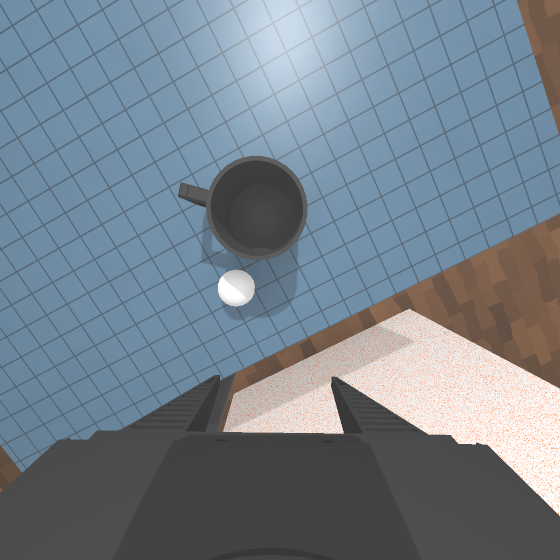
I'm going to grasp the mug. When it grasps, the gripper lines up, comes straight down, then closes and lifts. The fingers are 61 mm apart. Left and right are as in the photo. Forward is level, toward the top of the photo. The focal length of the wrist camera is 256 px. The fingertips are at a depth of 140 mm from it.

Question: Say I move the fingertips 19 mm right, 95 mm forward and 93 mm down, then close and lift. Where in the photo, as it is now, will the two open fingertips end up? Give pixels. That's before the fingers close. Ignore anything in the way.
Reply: [263, 216] and [334, 218]

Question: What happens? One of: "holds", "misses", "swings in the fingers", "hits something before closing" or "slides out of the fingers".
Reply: holds
